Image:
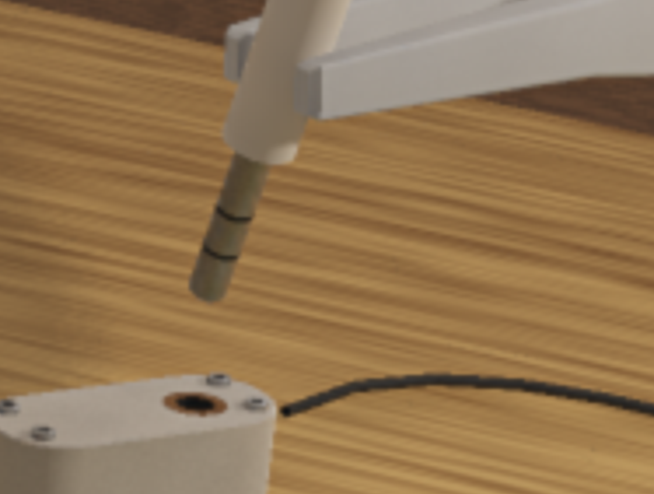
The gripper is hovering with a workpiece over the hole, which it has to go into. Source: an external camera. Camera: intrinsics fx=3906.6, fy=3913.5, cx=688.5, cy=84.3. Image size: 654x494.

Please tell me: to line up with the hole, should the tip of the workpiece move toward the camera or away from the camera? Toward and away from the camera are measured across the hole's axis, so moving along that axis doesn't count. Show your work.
Bottom at (205, 294), hole at (195, 403)
Gap along the axis ≈ 21.0 mm
Pushed straight in, it lands at (191, 415)
Its miss has a component of 11.9 px toward the camera
Scale that way ≈ 2.19 px/mm
Offset = 11.9 / 2.19 = 5.4 mm
Answer: away

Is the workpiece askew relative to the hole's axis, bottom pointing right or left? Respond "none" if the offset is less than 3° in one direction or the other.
left

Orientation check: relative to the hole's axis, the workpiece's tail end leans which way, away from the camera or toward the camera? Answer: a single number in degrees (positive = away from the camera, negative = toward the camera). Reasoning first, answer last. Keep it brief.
If it were straight, the workpiece would be seen about 71° from end-on
It's seen about 58° from end-on
Its tail end leans 71 - 58 = 13° toward the camera, so its bottom points away from the camera
Answer: -13

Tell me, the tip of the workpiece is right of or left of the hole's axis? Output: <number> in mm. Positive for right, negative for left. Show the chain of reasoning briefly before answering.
Bottom at (205, 294), hole at (195, 403)
Gap along the axis ≈ 21.0 mm
Pushed straight in, it lands at (191, 415)
Its miss has a component of 2.5 px left
Scale that way ≈ 6.13 px/mm
Offset = 2.5 / 6.13 = 0.4 mm
Answer: -0.4

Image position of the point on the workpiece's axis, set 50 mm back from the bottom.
(296, 37)

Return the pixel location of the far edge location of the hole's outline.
(196, 396)

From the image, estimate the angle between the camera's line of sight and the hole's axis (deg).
69°

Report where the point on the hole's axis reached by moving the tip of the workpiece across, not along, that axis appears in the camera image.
(208, 283)

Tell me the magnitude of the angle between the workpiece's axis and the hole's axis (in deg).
17°
